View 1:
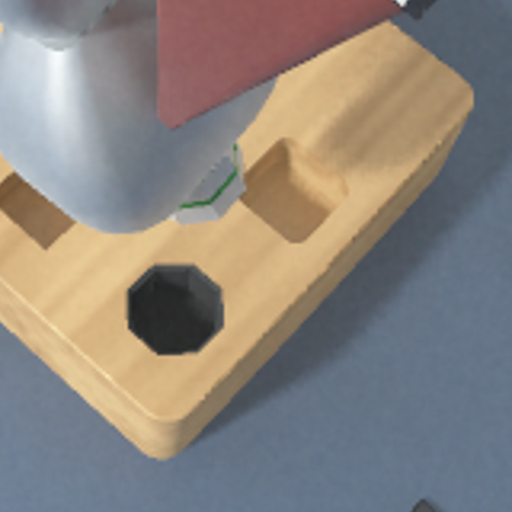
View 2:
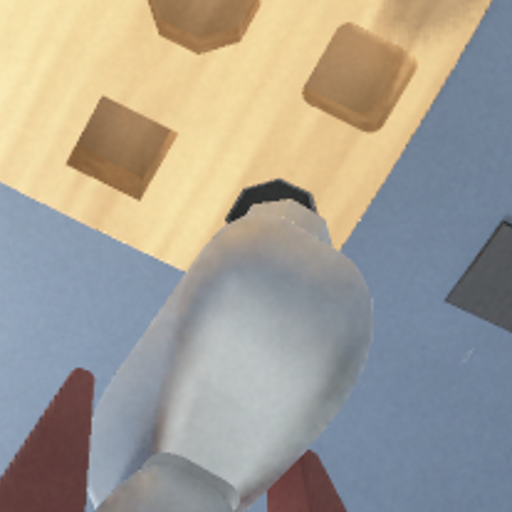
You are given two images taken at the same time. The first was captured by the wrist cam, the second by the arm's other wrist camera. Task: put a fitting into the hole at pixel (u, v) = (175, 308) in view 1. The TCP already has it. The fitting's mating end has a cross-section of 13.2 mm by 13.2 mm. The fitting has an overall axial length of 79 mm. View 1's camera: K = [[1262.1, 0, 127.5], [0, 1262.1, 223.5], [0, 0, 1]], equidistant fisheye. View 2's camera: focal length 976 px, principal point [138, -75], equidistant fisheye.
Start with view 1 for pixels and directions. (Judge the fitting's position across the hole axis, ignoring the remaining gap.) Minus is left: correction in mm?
-0.8 mm

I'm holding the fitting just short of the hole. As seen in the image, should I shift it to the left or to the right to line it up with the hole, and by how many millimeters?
To the left, 0.8 mm

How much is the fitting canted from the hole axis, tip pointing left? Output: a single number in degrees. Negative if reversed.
-17

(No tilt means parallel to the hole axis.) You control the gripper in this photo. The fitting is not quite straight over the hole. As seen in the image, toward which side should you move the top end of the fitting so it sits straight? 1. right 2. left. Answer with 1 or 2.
1

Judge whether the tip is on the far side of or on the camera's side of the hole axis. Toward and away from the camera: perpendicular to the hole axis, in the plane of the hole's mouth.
far side

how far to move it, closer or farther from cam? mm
closer, 9.8 mm

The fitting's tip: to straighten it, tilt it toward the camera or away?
Toward, by 3°.
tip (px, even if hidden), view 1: [199, 180]
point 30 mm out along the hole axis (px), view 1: [186, 230]
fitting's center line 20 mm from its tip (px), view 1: [161, 115]
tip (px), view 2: [285, 240]
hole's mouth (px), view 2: [273, 222]
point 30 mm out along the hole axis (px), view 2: [287, 319]
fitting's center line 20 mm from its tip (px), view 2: [249, 326]
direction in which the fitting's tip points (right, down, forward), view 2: [0.34, -0.25, 0.91]
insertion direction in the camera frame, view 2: [0.06, -0.16, 0.98]
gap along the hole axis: 25.1 mm
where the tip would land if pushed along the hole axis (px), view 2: [273, 167]
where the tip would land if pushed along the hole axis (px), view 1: [188, 251]
